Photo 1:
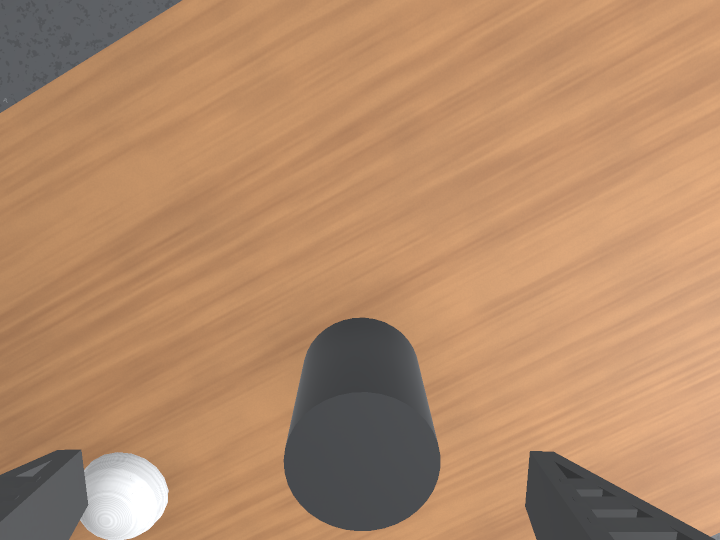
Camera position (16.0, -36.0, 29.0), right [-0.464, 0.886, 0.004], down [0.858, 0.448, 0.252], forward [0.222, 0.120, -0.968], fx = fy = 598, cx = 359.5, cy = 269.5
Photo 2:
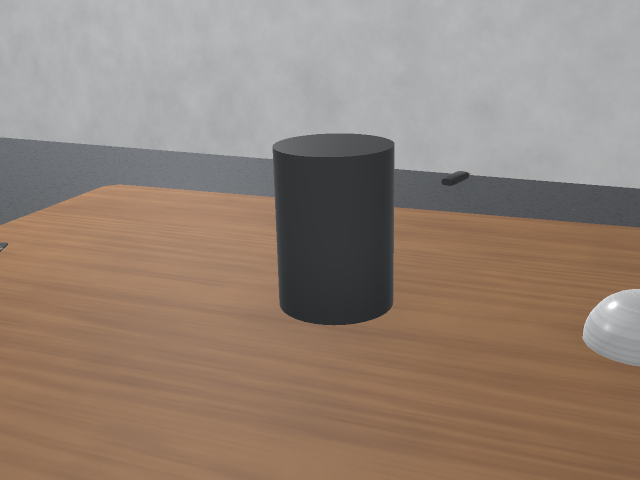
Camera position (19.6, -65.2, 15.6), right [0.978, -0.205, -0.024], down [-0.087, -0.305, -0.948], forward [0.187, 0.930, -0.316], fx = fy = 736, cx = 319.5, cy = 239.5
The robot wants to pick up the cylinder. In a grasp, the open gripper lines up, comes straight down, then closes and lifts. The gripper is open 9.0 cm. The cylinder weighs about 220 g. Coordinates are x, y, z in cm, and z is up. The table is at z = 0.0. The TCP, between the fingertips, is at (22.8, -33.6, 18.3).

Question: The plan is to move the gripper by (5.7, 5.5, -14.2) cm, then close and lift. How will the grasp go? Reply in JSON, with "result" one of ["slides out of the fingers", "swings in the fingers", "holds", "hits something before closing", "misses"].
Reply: {"result": "holds"}

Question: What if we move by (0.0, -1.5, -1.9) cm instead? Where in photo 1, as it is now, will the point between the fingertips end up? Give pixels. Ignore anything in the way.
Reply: (255, 404)

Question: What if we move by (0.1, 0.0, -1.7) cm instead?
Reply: (311, 437)

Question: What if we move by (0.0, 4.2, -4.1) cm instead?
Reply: (454, 452)

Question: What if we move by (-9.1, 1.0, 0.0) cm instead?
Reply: (592, 85)

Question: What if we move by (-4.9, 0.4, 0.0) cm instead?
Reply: (441, 282)

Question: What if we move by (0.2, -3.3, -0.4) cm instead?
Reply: (159, 408)

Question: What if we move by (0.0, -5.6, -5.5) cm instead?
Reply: (144, 282)
